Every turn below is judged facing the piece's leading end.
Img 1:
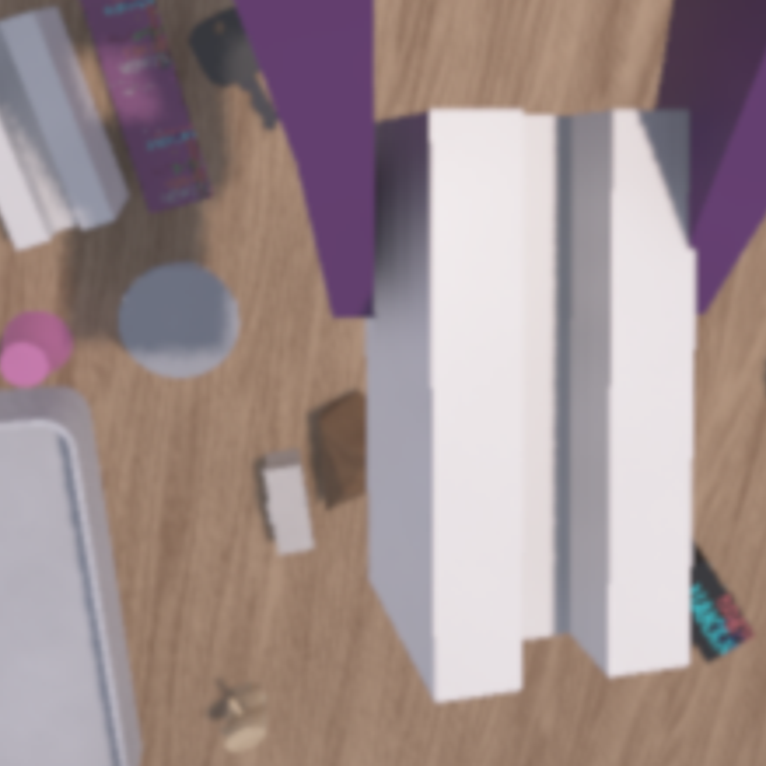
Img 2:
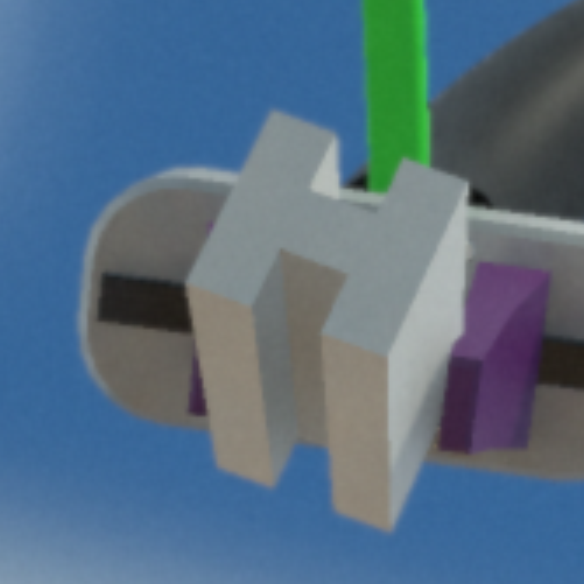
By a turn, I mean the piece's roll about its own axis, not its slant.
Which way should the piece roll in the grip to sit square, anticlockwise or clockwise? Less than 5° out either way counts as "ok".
Anticlockwise
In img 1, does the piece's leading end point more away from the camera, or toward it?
Away
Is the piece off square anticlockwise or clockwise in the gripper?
Clockwise
